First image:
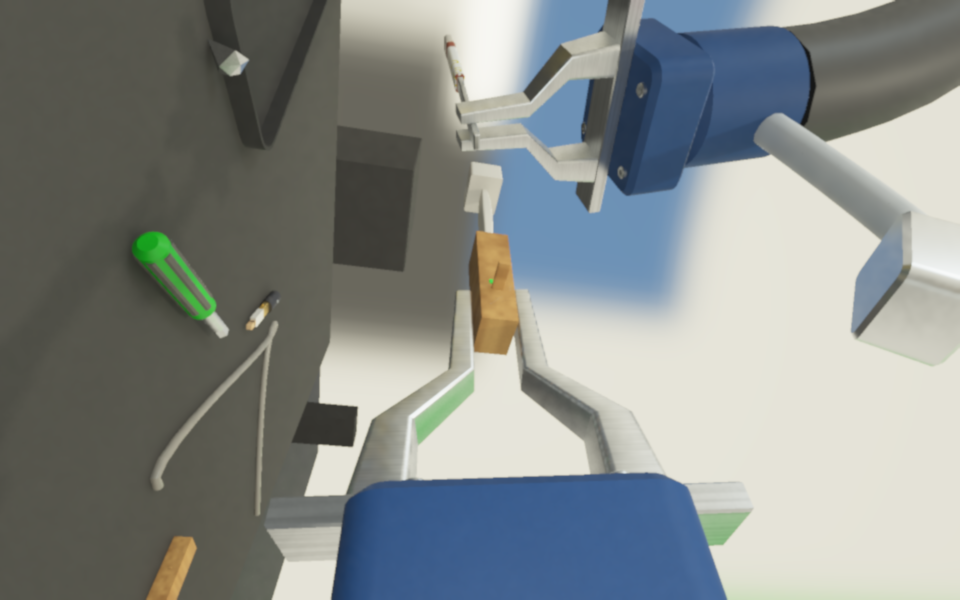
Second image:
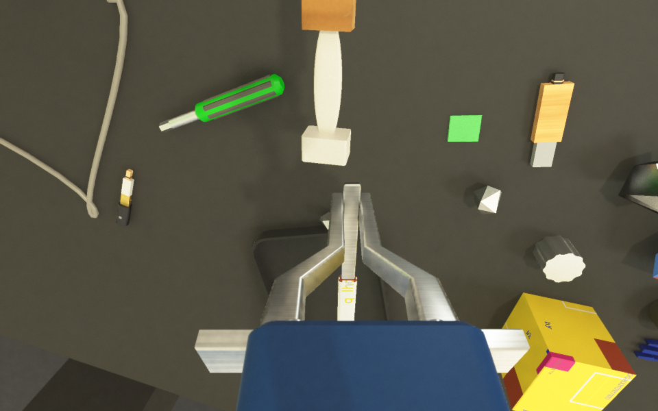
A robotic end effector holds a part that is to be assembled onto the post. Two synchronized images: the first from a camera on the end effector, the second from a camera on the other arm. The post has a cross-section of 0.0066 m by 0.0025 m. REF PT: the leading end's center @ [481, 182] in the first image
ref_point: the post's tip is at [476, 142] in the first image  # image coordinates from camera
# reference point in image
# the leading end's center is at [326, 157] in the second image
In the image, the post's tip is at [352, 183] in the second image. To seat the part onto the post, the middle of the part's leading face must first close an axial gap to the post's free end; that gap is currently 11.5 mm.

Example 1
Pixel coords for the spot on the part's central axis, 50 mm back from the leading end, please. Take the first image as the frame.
[489, 268]
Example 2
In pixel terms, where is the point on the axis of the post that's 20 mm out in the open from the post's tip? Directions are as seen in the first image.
[484, 170]
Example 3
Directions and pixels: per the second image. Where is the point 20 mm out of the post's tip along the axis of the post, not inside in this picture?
[354, 135]
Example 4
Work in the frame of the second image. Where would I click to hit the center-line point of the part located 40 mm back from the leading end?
[328, 33]
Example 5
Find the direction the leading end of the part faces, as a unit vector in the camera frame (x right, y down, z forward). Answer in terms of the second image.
[-0.02, 0.84, 0.54]
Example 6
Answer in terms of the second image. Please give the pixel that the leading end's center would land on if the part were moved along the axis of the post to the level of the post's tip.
[326, 183]
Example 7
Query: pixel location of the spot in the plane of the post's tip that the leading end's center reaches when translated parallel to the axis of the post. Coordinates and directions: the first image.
[477, 166]
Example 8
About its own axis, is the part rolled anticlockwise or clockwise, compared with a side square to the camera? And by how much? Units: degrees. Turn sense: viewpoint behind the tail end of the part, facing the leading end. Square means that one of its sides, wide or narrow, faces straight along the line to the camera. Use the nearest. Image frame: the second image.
clockwise, 10.2°
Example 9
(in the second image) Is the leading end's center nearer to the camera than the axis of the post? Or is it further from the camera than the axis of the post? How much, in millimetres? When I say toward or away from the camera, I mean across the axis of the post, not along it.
nearer, 0.8 mm
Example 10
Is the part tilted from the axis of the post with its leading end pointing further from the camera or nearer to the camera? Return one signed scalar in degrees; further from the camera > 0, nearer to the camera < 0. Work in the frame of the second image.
-5.9
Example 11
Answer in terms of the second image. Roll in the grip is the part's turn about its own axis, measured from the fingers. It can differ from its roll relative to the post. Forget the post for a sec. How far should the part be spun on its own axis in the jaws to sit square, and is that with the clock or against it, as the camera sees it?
10.4 degrees against the clock
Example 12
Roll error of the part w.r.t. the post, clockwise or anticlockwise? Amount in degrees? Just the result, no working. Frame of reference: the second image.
clockwise, 10.4°
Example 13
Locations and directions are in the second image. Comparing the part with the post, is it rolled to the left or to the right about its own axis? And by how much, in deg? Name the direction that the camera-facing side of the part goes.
left, 10.4°
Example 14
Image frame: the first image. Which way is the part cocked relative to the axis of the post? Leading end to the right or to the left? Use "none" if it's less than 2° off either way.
right
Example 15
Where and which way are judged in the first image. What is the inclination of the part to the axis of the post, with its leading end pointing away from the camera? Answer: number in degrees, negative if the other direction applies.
2.7
